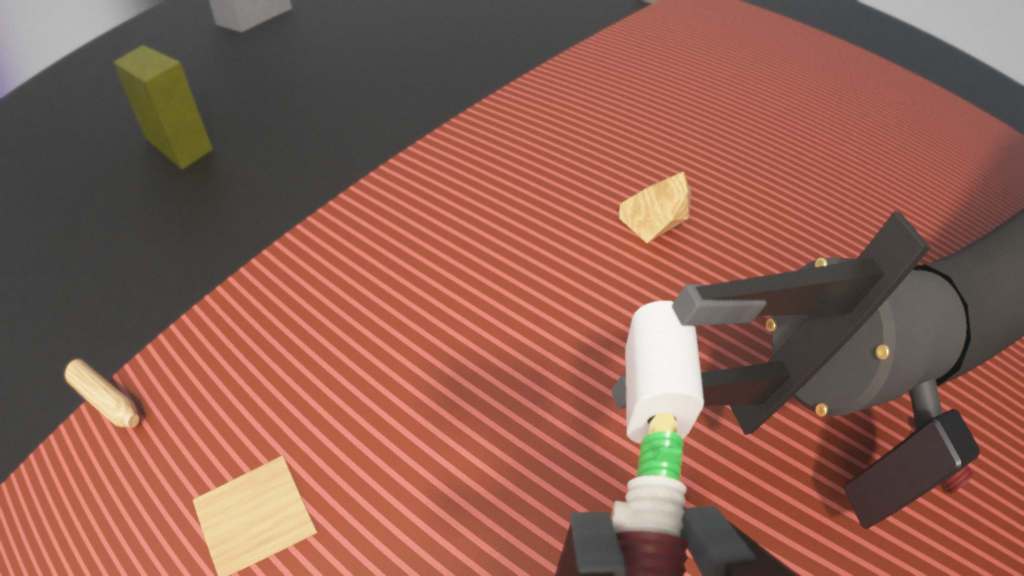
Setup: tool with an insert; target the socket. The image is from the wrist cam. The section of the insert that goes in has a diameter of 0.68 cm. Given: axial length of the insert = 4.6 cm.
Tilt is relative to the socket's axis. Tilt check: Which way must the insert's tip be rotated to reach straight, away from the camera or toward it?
The tip must be rotated 2° toward the camera.
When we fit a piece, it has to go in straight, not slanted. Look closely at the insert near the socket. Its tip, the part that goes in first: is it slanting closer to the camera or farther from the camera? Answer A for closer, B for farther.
B
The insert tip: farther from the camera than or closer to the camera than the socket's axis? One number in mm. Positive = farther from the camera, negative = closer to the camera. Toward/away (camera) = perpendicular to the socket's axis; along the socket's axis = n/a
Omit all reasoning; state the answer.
-2.9
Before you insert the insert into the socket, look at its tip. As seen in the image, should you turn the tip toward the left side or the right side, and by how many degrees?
The left side, 7 degrees
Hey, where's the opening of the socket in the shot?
(661, 420)
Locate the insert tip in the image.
(664, 416)
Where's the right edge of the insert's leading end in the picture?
(673, 417)
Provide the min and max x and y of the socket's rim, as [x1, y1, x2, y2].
[647, 413, 676, 426]
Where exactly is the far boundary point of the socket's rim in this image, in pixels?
(662, 426)
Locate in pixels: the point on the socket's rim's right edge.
(676, 419)
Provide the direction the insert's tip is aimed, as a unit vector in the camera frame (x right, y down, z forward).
[0.23, -0.74, 0.63]
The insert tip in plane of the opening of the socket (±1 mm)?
yes
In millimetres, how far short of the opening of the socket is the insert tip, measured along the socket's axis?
0.4 mm
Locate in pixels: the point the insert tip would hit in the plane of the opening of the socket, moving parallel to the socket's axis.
(664, 415)
